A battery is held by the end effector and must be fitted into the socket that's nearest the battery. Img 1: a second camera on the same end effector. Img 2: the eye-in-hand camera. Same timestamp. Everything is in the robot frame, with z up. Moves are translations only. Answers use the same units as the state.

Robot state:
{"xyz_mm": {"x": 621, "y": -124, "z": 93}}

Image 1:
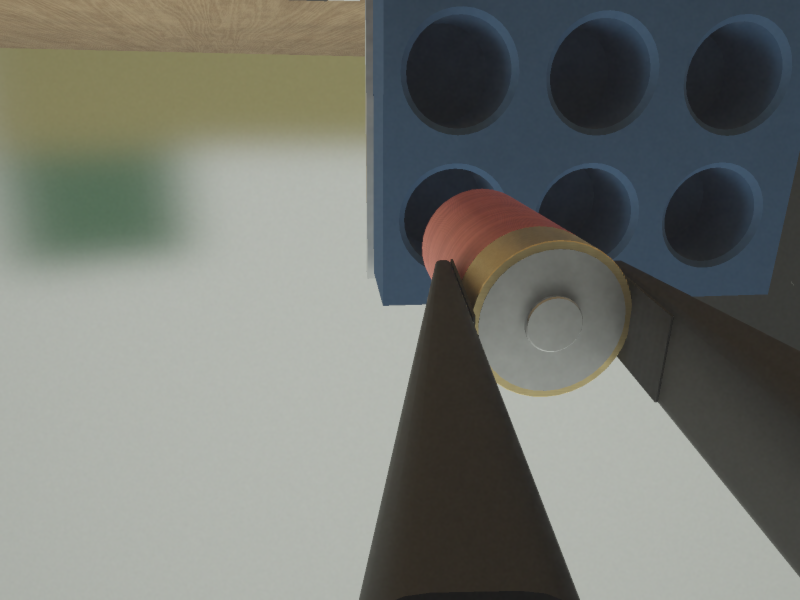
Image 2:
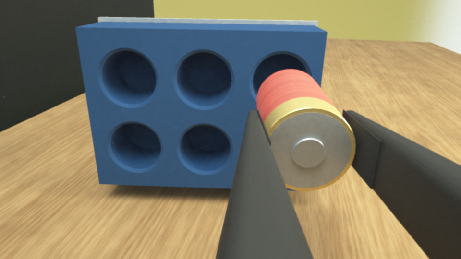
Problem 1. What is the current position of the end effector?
{"x": 621, "y": -124, "z": 93}
